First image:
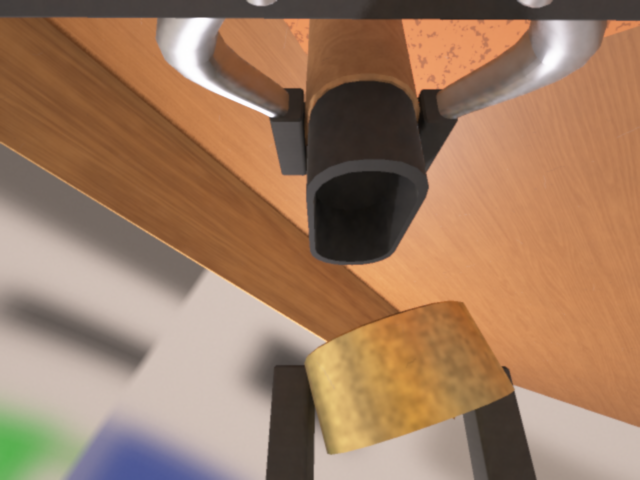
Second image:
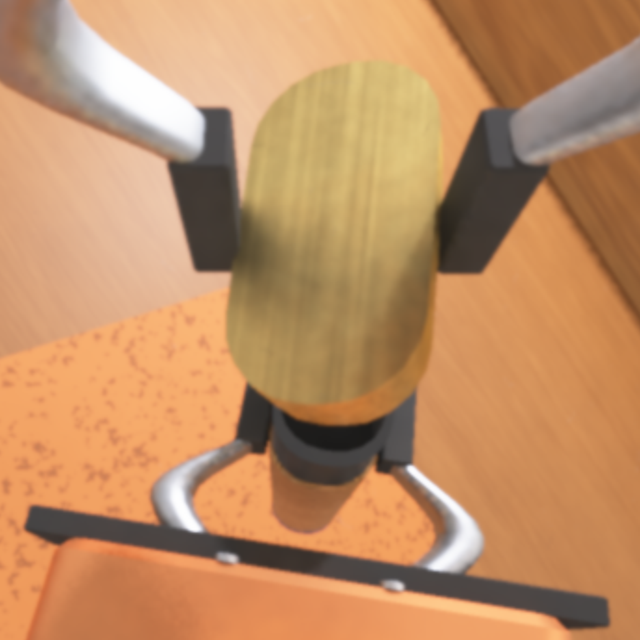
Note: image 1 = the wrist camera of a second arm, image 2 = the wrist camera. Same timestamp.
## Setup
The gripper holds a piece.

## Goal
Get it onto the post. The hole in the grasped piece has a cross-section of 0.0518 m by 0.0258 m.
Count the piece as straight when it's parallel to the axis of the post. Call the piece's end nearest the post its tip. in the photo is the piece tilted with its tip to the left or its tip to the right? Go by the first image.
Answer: left

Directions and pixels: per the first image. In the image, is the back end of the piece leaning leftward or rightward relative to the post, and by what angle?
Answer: Rightward, 18°

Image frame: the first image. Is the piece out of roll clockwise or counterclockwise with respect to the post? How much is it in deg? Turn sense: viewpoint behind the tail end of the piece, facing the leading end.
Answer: counterclockwise, 1°

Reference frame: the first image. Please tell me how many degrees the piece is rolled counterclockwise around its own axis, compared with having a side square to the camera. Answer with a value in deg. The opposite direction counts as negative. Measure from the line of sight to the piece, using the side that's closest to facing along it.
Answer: -11

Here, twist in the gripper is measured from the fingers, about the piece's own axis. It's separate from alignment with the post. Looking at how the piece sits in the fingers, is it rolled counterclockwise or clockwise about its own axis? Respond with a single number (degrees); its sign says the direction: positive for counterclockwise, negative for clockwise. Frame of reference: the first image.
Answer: -7

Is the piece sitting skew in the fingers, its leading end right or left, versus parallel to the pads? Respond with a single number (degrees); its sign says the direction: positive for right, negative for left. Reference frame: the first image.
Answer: -18

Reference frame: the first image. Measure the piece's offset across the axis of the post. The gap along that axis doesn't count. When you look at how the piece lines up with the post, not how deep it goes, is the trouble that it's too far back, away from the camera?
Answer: Yes

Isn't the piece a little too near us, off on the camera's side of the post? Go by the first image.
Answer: No

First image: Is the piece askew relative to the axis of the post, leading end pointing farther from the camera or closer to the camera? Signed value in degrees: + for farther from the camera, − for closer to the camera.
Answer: +4

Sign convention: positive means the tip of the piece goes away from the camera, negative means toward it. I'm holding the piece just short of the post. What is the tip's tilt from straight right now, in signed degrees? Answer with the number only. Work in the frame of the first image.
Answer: 4
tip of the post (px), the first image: (357, 228)
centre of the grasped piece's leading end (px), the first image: (373, 352)
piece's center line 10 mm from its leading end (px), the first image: (393, 403)
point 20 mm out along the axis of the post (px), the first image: (362, 307)
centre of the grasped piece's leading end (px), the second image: (347, 264)
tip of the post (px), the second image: (340, 350)
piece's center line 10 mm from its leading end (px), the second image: (334, 231)
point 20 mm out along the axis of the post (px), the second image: (352, 304)
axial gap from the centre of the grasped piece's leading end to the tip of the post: 29 mm
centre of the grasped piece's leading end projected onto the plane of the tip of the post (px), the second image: (331, 341)
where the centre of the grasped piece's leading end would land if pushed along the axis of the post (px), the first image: (366, 232)

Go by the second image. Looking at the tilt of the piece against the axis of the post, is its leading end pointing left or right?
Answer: right

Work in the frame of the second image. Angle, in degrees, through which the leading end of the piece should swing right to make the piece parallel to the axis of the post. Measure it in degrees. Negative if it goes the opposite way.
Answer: -17

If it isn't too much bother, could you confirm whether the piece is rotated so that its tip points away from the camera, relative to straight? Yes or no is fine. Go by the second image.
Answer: Yes

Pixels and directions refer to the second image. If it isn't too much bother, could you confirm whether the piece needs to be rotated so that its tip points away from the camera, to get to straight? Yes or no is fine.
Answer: No
